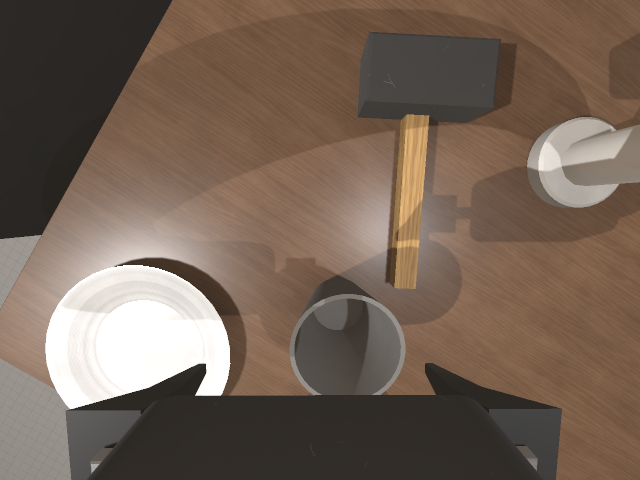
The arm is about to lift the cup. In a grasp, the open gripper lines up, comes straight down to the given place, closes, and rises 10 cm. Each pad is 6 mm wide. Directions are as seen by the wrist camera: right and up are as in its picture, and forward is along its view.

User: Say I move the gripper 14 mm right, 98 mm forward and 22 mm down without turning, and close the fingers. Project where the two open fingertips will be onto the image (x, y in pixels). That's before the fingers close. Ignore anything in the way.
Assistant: (268, 346) and (402, 346)

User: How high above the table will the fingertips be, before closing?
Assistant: 95 mm

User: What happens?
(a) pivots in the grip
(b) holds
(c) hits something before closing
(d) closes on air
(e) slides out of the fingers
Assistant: b
